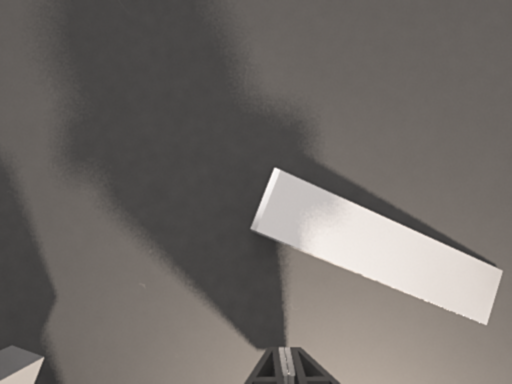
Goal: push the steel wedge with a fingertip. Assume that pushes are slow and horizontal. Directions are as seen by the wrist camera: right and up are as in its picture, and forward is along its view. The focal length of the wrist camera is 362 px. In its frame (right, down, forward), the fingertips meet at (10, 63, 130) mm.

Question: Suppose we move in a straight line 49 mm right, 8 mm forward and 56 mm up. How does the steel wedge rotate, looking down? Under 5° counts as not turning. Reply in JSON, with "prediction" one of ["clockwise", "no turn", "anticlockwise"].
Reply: {"prediction": "anticlockwise"}
